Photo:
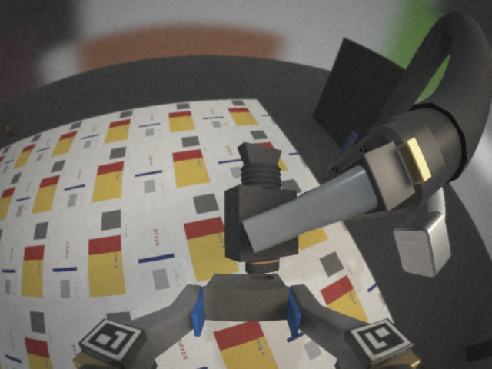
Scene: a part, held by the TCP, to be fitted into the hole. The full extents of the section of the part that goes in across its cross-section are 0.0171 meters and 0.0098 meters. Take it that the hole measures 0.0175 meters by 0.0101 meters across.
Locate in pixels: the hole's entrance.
[257, 278]
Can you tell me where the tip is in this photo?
[262, 271]
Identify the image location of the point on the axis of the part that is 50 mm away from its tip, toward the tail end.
[260, 167]
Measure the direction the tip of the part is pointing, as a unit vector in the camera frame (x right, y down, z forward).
[0.01, 0.98, -0.21]
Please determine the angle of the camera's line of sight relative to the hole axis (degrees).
75°
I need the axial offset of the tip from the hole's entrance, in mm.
6.6 mm
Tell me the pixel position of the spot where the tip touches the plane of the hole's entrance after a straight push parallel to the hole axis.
[262, 284]
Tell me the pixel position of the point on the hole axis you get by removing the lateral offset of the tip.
[258, 266]
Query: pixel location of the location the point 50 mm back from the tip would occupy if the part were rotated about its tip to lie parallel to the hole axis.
[261, 167]
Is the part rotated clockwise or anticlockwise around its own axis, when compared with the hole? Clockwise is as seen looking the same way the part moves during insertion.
Anticlockwise
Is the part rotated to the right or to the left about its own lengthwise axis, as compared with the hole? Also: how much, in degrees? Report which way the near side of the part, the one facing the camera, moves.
Right, 29°
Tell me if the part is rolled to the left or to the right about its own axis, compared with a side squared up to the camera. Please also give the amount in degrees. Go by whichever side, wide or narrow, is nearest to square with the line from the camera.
Right, 33°
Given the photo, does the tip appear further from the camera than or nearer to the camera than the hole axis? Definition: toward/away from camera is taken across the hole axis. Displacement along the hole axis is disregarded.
Nearer
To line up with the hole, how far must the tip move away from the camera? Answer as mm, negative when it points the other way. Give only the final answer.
11.6
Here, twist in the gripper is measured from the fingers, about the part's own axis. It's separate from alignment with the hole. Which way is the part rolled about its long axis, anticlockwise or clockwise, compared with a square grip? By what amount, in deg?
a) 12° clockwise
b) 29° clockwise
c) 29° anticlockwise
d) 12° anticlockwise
c
